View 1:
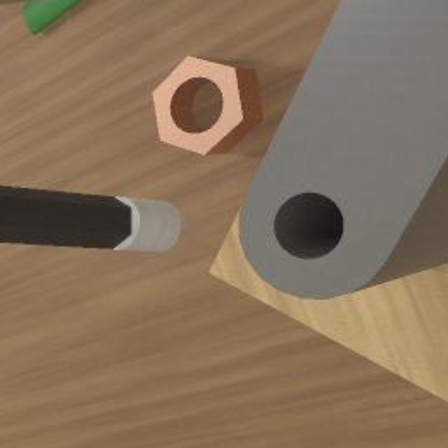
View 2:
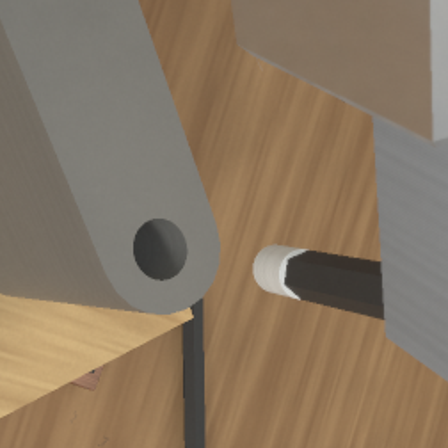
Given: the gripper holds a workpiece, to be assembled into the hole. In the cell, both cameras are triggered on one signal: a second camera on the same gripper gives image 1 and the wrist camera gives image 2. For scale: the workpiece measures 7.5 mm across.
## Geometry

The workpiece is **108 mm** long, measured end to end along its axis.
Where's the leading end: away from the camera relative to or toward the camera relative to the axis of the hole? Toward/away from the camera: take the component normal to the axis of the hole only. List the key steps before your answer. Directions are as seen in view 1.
View 1: leading end at (164, 227), hole at (308, 225)
View 2: leading end at (272, 268), hole at (160, 249)
Let g be the gap along the axis, d the offset away from view 1's camera, and s the offset downward in view 1
s ≈ -3.5 mm
In view 1 it looks 18.5 mm out along the axis: 0.37 g + 0.93 d + 0.02 s = 18.5
In view 2 it looks 16.7 mm out along the axis: 0.54 g - 0.43 d + 0.72 s = 16.7
Solving: g = 39.1 mm, d = 4.4 mm
=> away
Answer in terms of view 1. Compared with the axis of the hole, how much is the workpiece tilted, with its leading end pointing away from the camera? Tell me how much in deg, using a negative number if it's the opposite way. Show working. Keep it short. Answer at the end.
If it were straight, the workpiece would be seen about 29° from end-on
It's seen about 39° from end-on
Its tail end leans 39 - 29 = 10° away from the camera, so its leading end points toward the camera
=> -10
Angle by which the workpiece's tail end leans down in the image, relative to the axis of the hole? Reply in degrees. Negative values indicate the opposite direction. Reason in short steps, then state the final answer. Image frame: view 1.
Leading end at (164, 227)
30 mm back along its center line: (11, 215)
If it were straight, that would be at (43, 244)
The difference has a component of 35.3 px up in the image
At about 7.71 px/mm, that's 35.3 / 7.71 = 4.6 mm
Its tail end leans asin(4.6 / 30) = 9° that way, so its leading end points down in the image
=> -9
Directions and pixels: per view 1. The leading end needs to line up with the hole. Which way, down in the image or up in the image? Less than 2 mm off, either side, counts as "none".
down
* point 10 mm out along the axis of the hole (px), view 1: (282, 230)
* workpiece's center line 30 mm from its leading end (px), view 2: (373, 288)
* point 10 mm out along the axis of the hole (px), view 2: (192, 251)
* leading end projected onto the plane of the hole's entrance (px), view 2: (135, 259)
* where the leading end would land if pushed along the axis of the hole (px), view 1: (278, 210)
